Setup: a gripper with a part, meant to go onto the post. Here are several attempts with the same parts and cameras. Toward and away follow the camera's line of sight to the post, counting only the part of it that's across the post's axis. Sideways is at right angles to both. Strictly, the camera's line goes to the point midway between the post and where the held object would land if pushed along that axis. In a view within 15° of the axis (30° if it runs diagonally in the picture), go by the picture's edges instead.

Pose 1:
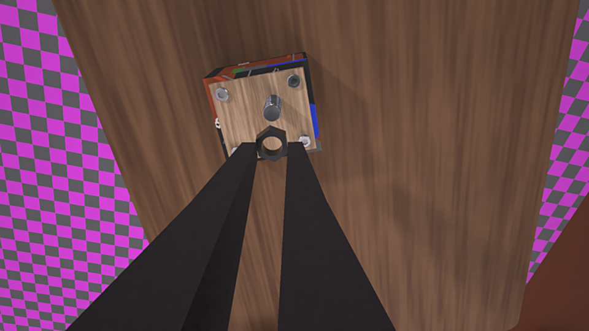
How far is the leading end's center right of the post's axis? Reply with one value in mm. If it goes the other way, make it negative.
2.4
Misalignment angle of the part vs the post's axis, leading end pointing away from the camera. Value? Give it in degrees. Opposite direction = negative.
0
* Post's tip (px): (271,113)
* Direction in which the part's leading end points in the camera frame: [-0.01, -0.42, 0.91]

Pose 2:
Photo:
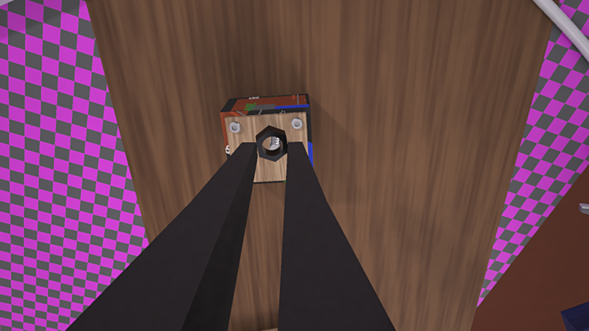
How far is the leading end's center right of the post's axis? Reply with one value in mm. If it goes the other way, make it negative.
-3.0
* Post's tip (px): (276,150)
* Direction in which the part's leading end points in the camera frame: [-0.13, -0.42, 0.90]

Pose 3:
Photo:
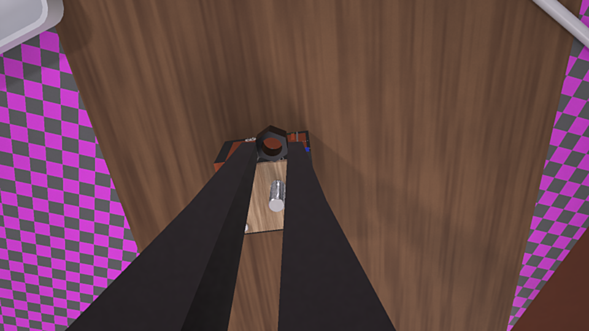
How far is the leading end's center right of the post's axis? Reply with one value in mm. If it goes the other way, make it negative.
-4.6
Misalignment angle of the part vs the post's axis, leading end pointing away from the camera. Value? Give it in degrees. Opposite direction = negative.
-5
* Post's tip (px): (276,205)
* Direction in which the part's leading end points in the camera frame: [0.04, -0.50, 0.86]

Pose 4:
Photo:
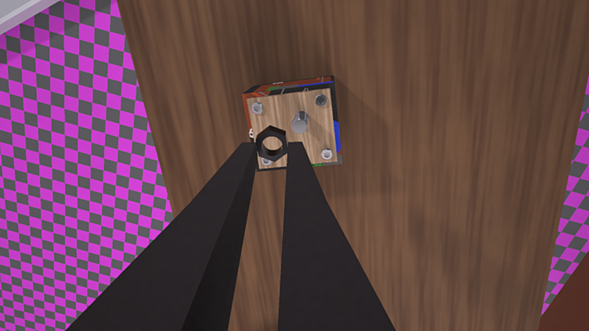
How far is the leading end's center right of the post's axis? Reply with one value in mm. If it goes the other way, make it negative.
-8.9
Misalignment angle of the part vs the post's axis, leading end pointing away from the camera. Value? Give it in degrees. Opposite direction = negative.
-1
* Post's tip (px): (299,126)
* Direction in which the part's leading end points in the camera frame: [-0.01, -0.42, 0.91]

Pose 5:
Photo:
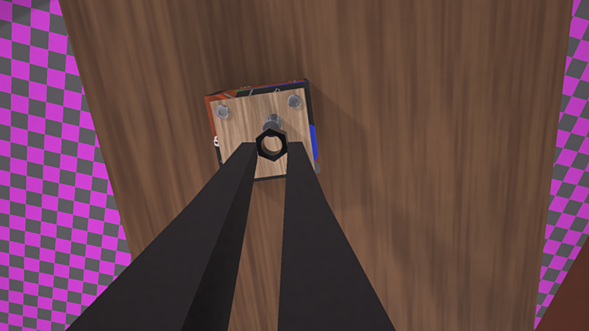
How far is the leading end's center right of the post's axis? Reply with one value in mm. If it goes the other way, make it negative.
1.1
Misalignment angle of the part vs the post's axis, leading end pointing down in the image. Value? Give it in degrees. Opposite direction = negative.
0
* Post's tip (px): (271,129)
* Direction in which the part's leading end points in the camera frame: [0.07, -0.29, 0.95]

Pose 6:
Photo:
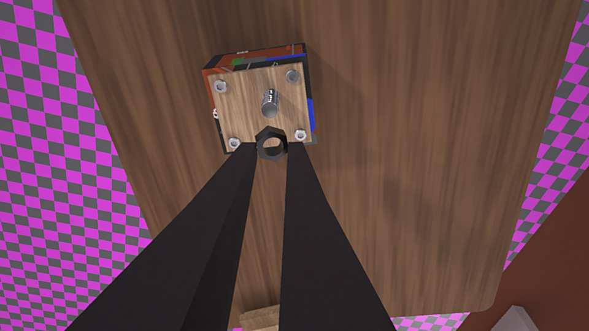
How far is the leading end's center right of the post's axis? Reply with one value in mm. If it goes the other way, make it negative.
2.4
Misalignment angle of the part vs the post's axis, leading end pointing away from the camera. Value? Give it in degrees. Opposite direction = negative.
2
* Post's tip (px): (269,110)
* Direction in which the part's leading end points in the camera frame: [-0.21, -0.49, 0.85]

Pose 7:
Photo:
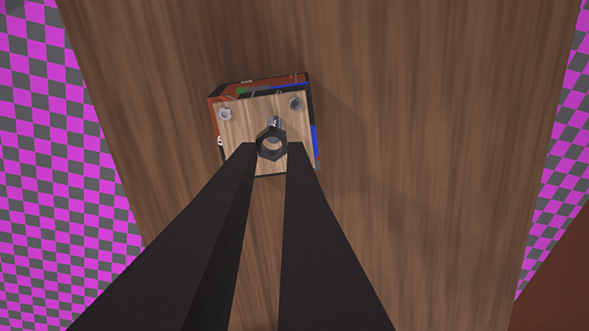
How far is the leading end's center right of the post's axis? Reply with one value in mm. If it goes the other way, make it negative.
0.0
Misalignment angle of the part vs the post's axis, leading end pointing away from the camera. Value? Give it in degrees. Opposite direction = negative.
0
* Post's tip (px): (273,136)
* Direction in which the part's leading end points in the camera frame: [-0.01, -0.42, 0.91]

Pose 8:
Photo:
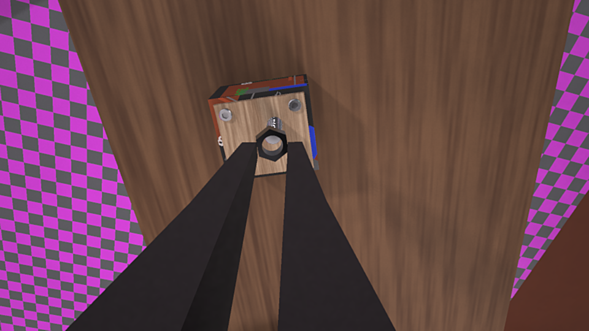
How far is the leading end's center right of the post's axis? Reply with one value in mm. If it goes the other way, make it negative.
-0.3
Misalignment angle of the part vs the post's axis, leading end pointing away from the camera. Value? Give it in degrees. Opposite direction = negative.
5
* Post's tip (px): (272,136)
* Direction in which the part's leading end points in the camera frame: [-0.12, -0.35, 0.93]
